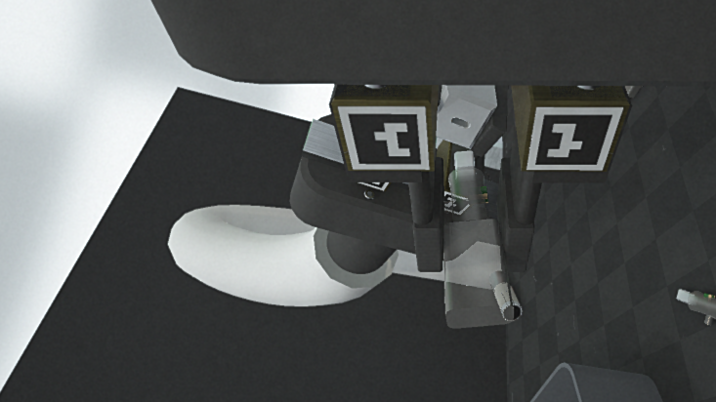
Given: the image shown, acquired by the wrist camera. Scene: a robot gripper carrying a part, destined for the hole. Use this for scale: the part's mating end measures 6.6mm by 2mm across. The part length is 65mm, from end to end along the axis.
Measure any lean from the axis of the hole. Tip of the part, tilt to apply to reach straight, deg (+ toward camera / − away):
3°
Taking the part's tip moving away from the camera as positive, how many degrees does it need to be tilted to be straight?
-3°
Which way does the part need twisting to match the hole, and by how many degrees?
Clockwise, 29°
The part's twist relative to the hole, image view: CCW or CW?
CCW
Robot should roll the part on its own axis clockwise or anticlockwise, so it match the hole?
clockwise
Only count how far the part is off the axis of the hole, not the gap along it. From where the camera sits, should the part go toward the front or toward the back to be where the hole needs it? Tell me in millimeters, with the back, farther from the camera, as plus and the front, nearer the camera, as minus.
+5.0 mm
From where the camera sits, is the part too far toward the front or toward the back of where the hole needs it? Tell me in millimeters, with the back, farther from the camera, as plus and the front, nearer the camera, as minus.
-5.0 mm
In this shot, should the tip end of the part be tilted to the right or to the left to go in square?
It should be tilted to the right.
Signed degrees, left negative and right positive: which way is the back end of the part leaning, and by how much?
+2°
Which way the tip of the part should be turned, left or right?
It should be turned to the right.
